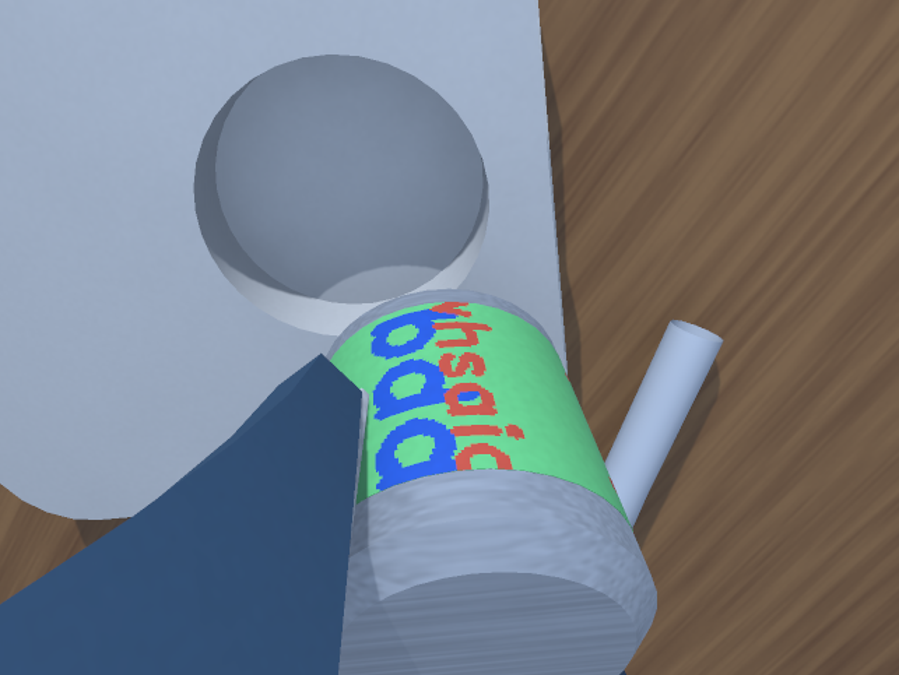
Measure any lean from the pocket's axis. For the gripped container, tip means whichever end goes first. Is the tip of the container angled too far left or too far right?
Too far left
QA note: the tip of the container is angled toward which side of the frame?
Left
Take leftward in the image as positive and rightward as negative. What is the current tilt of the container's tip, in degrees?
6°
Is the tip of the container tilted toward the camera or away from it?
toward
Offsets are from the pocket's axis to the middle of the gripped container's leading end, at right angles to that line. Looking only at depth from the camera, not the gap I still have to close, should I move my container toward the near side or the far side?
Toward the near side.
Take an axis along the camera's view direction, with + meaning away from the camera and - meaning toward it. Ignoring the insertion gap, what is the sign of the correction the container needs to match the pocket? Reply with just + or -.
-
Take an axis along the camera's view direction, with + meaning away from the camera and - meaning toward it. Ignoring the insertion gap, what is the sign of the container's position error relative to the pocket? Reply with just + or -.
+
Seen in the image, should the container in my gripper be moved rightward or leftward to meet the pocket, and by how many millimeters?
Leftward, 11.4 mm
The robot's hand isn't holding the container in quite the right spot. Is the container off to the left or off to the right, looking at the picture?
It's off to the right.
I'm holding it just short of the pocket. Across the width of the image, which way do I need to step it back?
To the left.
